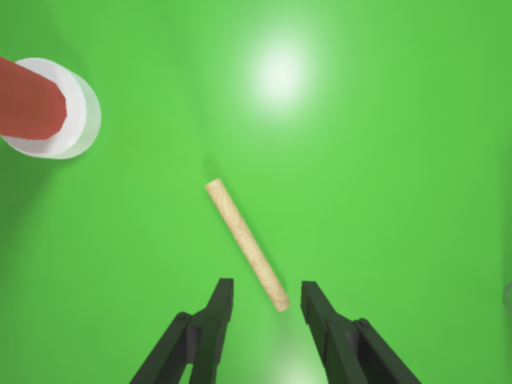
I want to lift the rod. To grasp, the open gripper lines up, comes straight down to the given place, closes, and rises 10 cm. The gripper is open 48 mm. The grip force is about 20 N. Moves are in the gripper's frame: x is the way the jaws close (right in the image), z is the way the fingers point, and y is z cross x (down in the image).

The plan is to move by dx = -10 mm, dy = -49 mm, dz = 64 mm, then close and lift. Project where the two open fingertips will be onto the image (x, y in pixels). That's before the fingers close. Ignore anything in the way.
[233, 209] and [279, 210]

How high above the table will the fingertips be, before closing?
4 mm

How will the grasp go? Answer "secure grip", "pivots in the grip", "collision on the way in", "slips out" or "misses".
collision on the way in

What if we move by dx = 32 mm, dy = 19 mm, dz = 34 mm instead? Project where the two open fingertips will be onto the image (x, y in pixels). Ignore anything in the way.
[273, 290] and [327, 292]

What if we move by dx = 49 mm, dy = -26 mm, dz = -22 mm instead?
[312, 273] and [393, 276]
